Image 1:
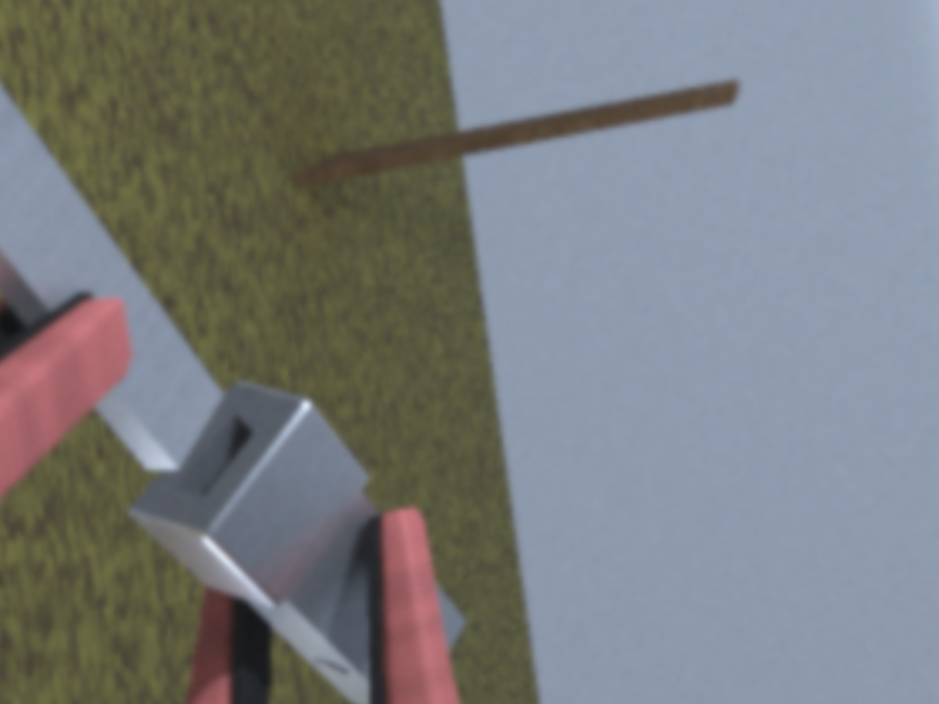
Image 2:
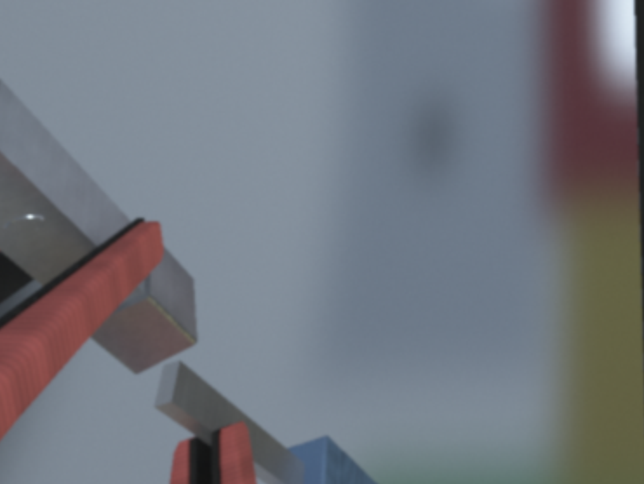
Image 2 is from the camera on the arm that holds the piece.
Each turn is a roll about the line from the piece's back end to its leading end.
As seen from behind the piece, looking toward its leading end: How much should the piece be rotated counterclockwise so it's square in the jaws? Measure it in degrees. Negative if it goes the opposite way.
-31
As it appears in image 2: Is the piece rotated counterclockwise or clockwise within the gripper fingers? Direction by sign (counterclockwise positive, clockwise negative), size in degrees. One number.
31
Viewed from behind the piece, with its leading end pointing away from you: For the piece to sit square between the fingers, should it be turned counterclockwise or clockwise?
Clockwise
